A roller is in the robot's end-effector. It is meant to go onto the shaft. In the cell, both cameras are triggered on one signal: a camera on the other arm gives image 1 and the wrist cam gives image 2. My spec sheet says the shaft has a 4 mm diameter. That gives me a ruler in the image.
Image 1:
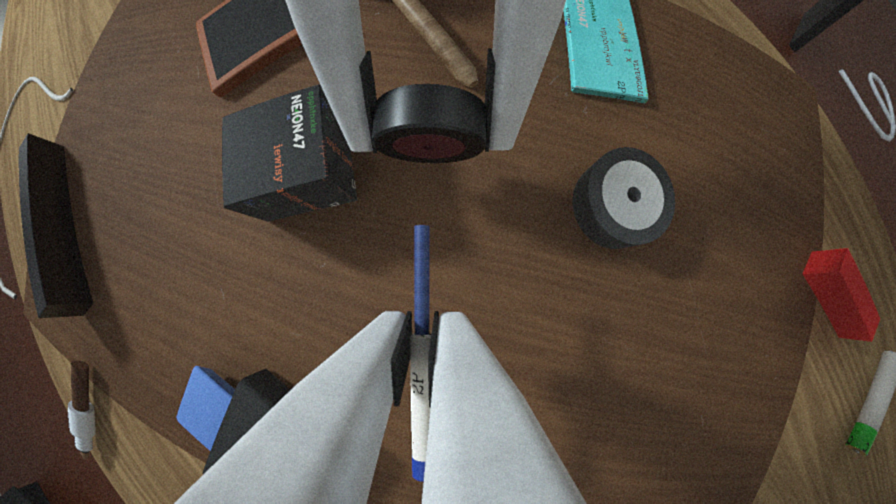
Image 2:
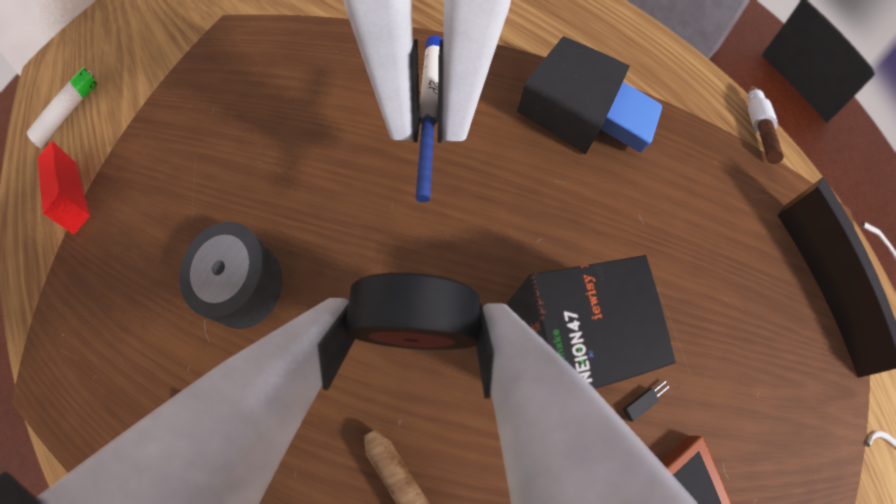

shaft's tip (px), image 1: (422, 226)
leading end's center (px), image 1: (428, 147)
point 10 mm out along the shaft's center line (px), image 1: (422, 189)
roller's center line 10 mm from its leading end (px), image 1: (430, 117)
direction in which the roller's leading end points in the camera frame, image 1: [-0.03, 1.00, -0.06]
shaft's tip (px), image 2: (422, 198)
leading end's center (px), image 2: (415, 293)
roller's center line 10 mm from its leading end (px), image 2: (412, 330)
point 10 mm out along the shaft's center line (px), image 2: (420, 232)
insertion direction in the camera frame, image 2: [0.02, -0.92, 0.39]
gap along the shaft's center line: 24 mm
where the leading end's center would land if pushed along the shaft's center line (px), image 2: (420, 211)
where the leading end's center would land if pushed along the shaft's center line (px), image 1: (427, 229)
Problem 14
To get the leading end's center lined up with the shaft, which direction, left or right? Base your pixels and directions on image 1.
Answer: left
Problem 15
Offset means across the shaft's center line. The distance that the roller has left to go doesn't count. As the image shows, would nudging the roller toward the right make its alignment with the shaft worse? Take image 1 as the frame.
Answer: Yes
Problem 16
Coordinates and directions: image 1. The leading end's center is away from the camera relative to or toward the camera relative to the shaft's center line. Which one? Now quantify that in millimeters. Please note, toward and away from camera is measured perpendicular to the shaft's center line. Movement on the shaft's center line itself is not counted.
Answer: away, 7 mm
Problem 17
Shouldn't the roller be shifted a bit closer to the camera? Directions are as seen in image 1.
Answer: Yes
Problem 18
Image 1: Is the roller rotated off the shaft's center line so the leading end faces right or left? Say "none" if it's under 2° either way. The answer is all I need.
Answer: none
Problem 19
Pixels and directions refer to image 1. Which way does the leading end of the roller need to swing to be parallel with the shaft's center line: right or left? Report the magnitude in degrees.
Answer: right, 1.5°
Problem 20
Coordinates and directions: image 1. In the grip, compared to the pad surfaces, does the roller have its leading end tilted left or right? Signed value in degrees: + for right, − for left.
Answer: -1.5
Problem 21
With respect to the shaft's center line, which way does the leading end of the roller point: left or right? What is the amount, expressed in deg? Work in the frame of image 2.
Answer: right, 1.5°
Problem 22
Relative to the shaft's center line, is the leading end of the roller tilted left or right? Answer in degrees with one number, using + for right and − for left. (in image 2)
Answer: 1.5
